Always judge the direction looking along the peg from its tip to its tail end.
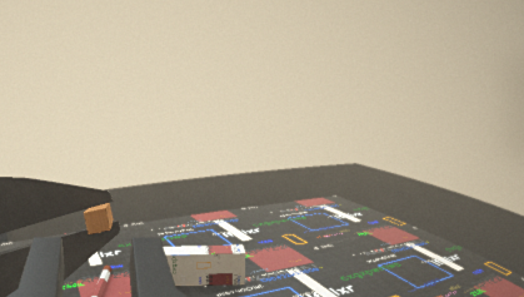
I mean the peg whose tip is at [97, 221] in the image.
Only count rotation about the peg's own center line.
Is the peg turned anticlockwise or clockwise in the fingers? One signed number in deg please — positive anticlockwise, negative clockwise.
-3.3
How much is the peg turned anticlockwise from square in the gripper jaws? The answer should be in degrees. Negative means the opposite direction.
-3.3
